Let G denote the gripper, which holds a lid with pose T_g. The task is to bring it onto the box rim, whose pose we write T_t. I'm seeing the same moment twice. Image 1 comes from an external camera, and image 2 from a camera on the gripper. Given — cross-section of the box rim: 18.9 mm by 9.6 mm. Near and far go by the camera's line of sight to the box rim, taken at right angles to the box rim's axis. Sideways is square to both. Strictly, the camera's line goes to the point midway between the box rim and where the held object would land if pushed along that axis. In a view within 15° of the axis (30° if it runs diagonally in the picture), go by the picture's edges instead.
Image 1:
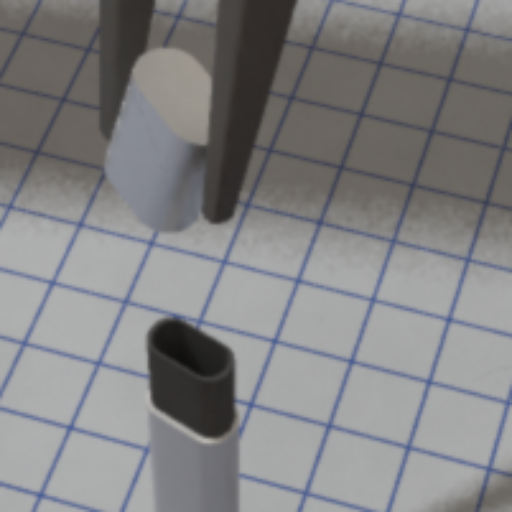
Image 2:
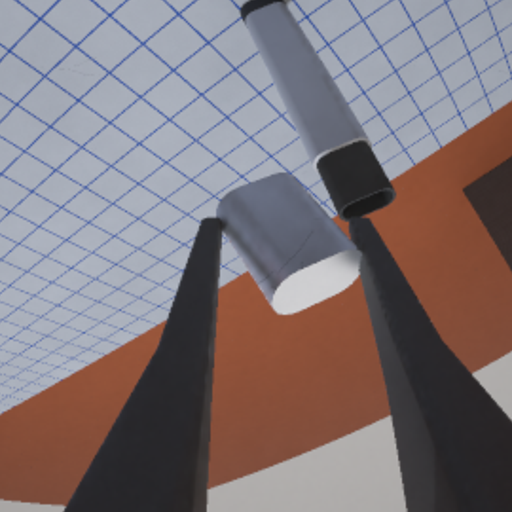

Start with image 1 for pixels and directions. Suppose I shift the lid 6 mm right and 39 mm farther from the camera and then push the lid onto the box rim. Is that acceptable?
Not yet. That move goes the wrong way. Swing the lid's back end 13.7 degrees left and 5.2 degrees farther from the camera, pivoting on its leading end. Roll it 16.7 degrees counterclockwise, as seen from its back end. Move the lid 6 mm right and 39 mm closer to the camera. Then slide it straight on.
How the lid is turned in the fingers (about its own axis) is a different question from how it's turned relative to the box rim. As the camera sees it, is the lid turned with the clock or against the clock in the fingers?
against
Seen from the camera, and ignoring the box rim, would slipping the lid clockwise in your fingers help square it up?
Yes
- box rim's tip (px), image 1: (190, 348)
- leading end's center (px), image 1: (152, 187)
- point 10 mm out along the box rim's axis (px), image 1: (189, 319)
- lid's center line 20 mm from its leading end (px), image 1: (172, 130)
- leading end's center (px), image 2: (257, 201)
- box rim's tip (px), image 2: (367, 205)
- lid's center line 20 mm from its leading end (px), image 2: (295, 250)
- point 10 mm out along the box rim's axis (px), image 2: (380, 230)
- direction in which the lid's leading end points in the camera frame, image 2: [-0.43, -0.57, 0.70]
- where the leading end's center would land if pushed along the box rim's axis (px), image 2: (254, 191)
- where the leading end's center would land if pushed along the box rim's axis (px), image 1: (152, 197)
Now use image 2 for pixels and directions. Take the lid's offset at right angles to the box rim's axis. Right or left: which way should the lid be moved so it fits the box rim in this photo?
right
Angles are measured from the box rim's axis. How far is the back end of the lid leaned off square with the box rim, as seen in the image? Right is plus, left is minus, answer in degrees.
14.0°
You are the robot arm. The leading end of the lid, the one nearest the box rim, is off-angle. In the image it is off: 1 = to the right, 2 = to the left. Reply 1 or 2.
2
